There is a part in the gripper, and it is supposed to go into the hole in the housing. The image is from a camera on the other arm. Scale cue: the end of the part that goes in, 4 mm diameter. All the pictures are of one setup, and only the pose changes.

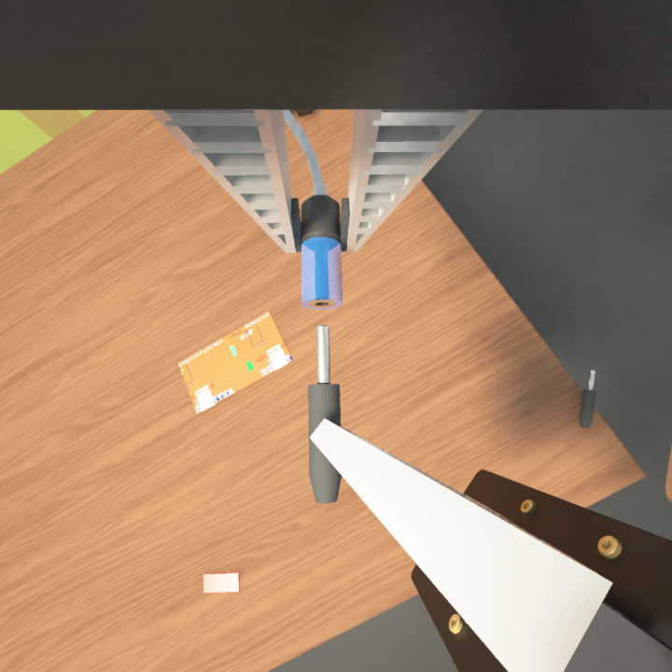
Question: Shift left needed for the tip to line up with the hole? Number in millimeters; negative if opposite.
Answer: 0.0
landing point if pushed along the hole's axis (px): (322, 304)

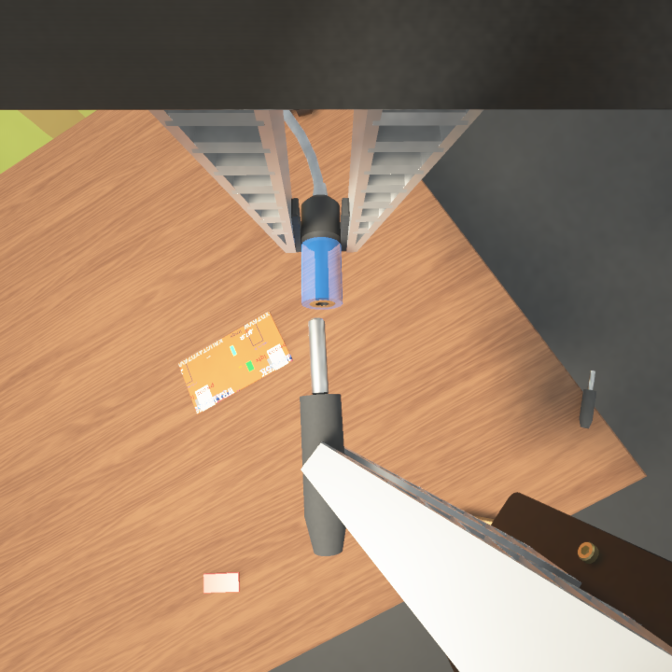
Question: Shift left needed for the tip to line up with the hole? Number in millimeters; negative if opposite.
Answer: -1.7
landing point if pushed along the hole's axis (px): (315, 276)

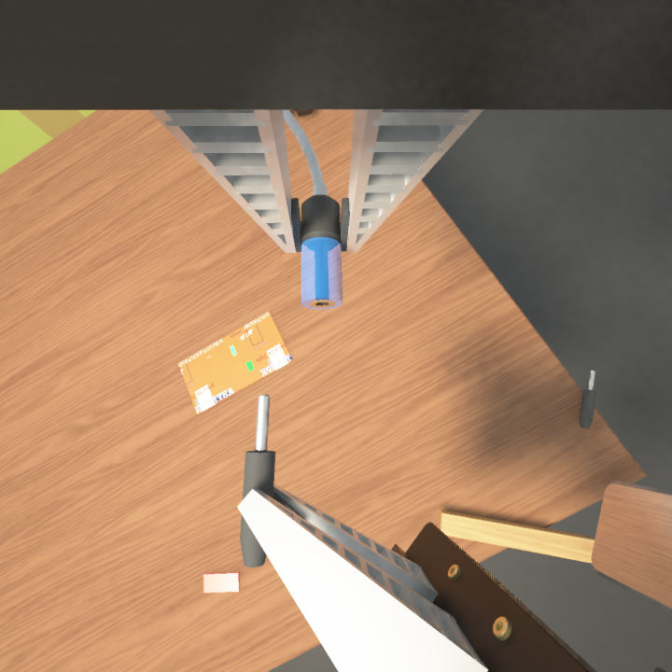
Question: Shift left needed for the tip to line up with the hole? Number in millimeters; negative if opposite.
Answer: -18.5
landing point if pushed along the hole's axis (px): (264, 316)

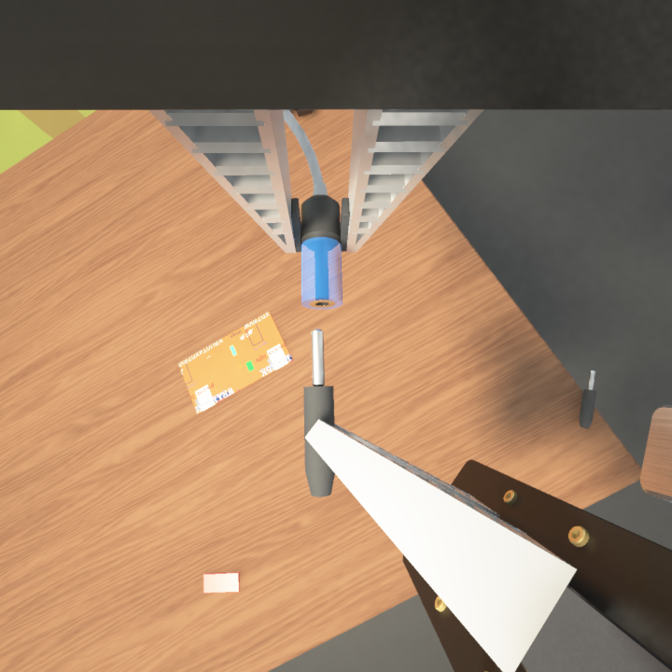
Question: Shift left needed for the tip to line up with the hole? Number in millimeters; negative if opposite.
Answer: -1.8
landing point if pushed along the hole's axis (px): (316, 309)

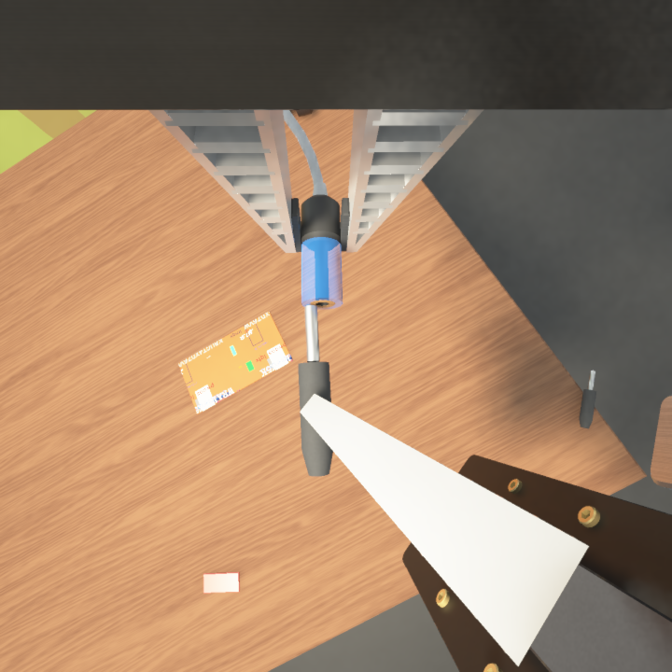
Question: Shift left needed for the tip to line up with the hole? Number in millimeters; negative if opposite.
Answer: -3.6
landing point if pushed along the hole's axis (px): (310, 304)

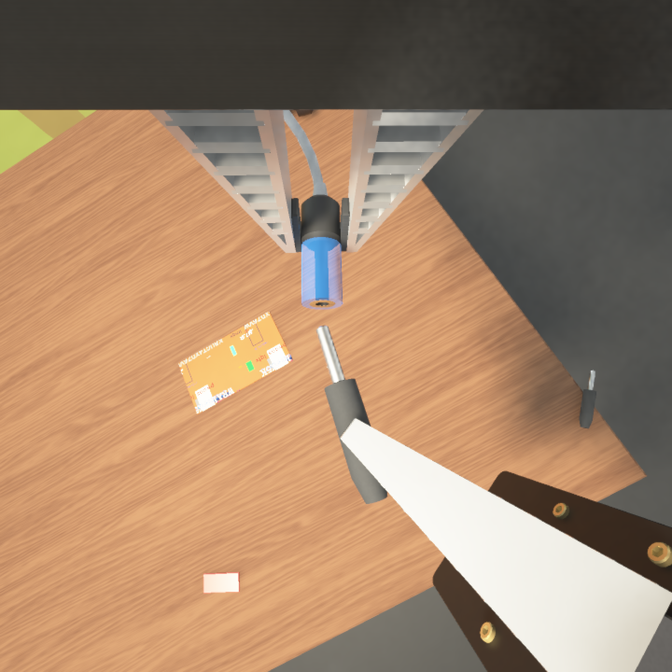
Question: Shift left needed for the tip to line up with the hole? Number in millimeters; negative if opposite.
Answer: -0.3
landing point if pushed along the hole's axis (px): (321, 302)

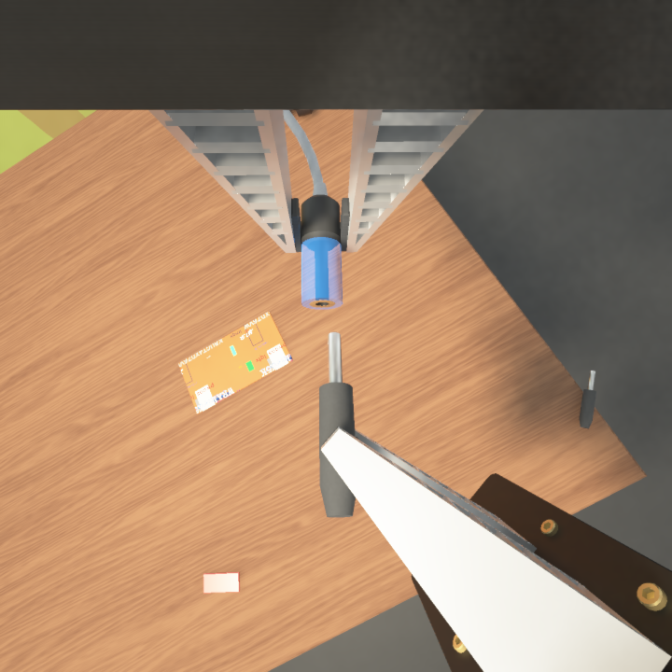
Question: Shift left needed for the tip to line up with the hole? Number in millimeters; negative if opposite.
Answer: 3.4
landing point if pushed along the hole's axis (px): (333, 304)

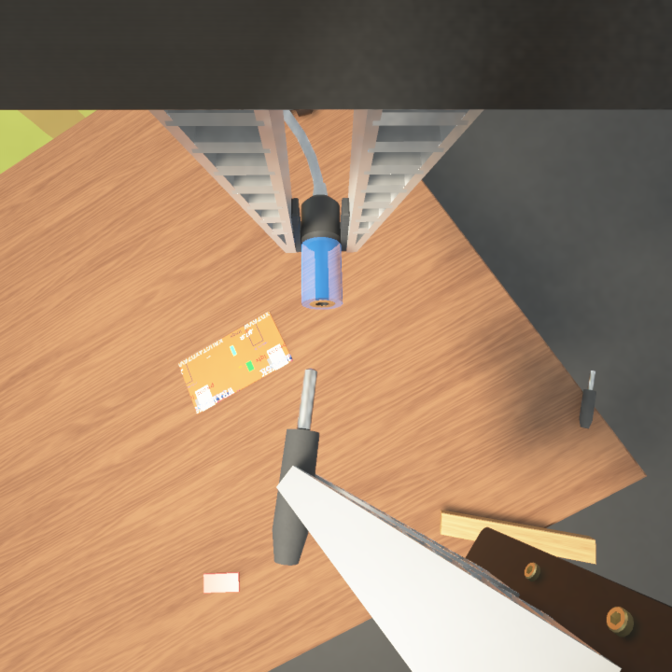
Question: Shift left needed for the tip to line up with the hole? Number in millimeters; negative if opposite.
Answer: -3.7
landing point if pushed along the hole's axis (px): (310, 304)
